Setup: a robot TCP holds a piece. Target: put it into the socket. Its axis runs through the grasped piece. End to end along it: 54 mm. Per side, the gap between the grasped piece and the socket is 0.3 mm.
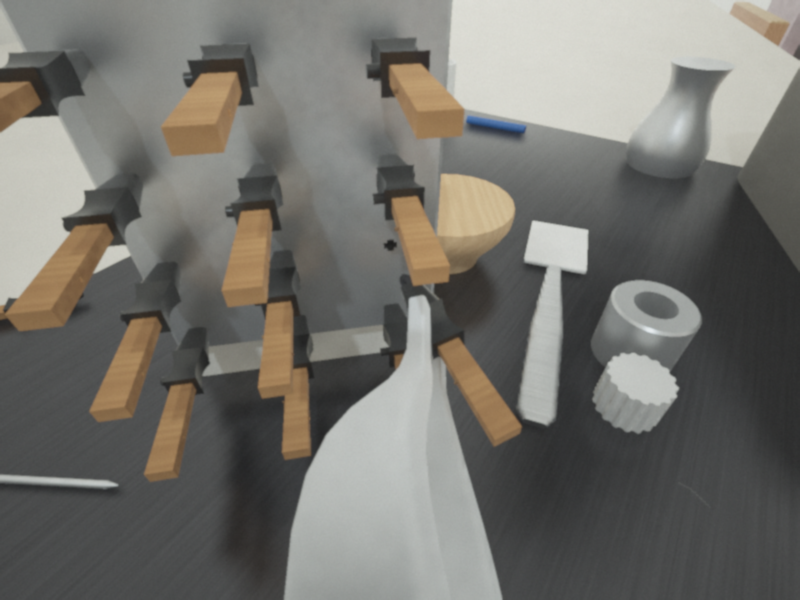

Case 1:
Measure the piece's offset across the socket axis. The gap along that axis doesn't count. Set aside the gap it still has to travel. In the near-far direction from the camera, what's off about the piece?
It's too far from the camera.
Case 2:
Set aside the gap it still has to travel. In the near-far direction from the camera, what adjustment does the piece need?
Move it nearer the camera.
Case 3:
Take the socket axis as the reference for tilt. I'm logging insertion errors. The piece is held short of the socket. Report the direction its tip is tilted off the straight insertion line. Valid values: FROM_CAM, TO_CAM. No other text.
TO_CAM
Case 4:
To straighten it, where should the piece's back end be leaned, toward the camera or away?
It should be leaned toward the camera.
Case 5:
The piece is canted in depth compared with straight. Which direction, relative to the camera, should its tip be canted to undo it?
Away from the camera
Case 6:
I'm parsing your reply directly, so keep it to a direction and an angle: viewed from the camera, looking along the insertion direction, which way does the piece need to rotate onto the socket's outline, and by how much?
clockwise 9°
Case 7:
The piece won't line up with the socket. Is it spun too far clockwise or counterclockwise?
It's spun 9° too far counterclockwise.
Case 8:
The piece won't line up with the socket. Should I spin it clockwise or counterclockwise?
Spin it 9° clockwise.
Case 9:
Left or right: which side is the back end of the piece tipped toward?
Right
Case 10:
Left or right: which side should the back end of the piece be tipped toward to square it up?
Left
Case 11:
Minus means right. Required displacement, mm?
1.0 mm
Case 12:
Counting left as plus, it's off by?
-1.0 mm
